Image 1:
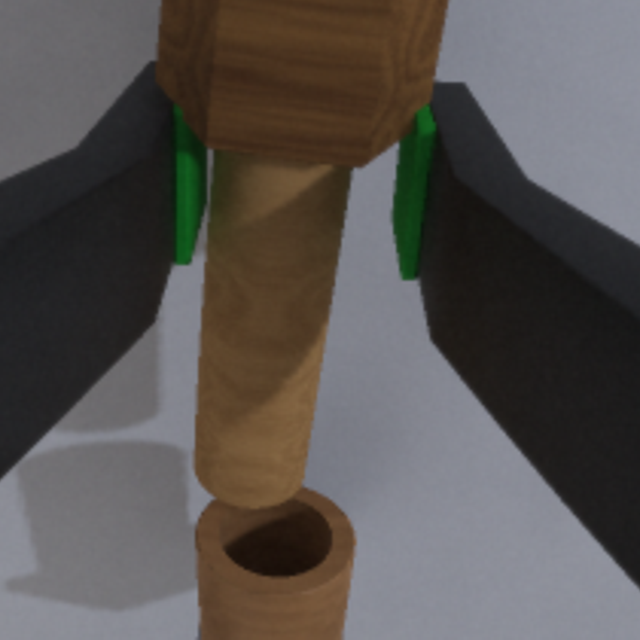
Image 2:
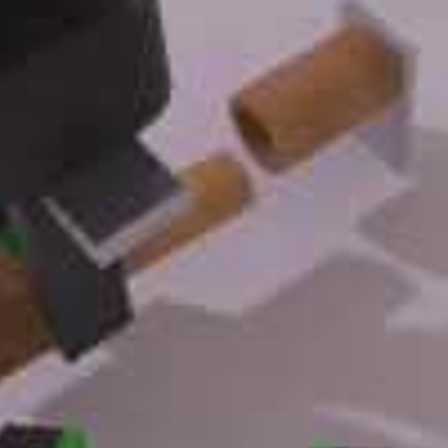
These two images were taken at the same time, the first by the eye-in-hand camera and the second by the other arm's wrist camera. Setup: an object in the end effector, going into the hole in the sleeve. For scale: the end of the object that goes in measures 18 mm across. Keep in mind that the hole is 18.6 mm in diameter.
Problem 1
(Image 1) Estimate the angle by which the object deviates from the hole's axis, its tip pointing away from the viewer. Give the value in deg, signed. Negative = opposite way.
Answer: 1

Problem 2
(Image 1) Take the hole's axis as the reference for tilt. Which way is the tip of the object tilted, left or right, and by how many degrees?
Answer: Left, 3 degrees

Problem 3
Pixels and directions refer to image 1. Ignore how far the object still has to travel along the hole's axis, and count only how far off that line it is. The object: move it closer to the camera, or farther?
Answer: Closer

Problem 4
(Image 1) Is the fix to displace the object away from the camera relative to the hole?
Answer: No
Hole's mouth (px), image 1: (275, 535)
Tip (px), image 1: (249, 467)
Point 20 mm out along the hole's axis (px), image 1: (280, 456)
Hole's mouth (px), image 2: (255, 134)
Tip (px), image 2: (237, 177)
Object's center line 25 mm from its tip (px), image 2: (160, 220)
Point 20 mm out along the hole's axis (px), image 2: (197, 171)
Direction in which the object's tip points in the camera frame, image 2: [0.80, -0.49, 0.34]
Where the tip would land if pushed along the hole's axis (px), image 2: (267, 158)
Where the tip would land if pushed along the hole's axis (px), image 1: (248, 507)

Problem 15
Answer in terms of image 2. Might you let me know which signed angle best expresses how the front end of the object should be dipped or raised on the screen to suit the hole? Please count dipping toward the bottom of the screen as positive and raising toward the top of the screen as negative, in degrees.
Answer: -3°

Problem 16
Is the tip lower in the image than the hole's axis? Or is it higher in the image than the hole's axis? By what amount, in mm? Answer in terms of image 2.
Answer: 7.3 mm lower

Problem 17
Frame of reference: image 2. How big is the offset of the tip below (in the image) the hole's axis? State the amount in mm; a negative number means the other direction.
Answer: 7.3
